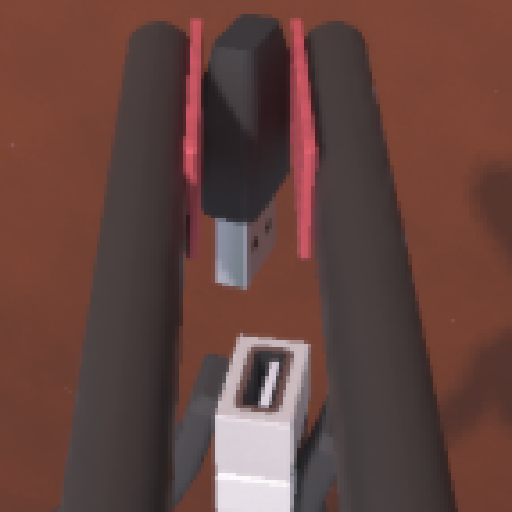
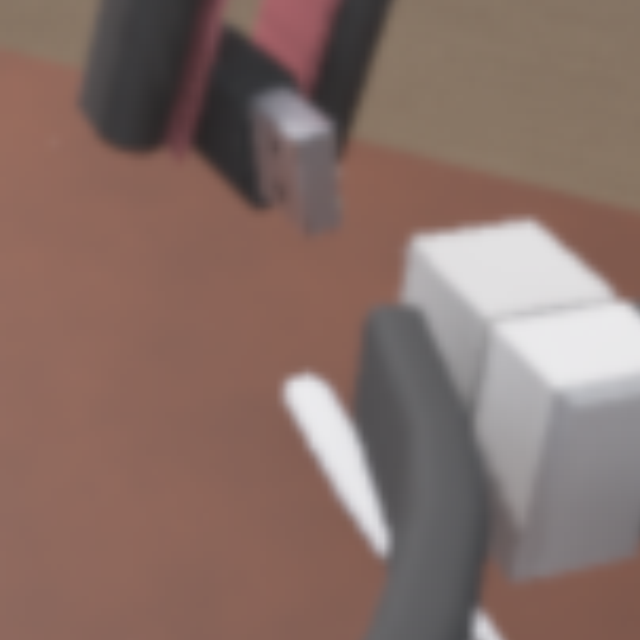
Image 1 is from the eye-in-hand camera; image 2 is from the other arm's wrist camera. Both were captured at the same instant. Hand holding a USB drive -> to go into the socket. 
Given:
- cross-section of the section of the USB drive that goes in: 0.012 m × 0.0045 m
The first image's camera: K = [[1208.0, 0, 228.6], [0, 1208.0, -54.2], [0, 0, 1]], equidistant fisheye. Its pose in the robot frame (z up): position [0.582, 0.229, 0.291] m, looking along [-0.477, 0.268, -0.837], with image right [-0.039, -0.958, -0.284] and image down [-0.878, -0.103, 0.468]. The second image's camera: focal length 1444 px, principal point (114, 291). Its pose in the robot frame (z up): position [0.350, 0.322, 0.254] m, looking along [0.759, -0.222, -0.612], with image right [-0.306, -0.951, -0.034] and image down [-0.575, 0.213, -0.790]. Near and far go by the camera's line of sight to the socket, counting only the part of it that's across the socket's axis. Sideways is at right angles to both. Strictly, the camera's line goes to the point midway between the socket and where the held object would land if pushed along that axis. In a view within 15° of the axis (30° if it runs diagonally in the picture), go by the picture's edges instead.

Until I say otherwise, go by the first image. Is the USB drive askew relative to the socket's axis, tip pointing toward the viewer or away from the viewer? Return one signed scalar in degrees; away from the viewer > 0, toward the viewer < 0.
-4

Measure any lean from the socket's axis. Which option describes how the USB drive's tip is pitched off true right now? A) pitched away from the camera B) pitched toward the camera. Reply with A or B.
B

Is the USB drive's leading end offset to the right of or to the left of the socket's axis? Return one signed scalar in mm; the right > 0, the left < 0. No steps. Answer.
-2.6

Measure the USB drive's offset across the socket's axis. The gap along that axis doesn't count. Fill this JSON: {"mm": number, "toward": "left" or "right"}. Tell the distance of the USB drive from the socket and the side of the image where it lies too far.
{"mm": 2.6, "toward": "left"}

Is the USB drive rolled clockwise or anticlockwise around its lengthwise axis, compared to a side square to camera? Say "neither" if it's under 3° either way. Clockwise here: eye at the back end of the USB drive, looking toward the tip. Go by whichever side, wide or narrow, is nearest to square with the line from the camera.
Clockwise

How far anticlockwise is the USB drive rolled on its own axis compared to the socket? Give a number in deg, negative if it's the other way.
-10

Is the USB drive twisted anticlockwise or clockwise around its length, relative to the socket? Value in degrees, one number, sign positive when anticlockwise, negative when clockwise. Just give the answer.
-10

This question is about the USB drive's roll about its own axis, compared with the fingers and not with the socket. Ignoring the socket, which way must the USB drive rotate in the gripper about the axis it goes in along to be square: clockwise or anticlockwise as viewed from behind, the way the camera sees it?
anticlockwise

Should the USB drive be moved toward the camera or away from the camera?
away from the camera

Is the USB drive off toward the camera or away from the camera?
toward the camera
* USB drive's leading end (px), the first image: (246, 264)
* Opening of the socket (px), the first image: (264, 378)
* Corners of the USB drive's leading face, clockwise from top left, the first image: (246, 239), (275, 245), (245, 290), (215, 283)
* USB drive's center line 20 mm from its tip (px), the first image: (246, 142)
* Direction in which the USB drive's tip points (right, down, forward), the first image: [0.00, 0.94, 0.34]
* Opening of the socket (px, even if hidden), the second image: (453, 321)
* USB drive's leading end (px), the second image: (319, 183)
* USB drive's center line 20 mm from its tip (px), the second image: (245, 117)
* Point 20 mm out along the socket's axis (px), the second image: (356, 218)
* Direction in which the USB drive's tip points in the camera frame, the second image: [0.31, 0.44, -0.84]
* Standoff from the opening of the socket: 24.5 mm
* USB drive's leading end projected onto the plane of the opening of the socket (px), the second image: (434, 306)
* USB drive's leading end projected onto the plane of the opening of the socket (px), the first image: (247, 385)

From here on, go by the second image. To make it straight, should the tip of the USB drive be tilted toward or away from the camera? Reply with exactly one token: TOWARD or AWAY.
AWAY

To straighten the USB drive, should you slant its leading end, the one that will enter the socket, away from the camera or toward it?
away
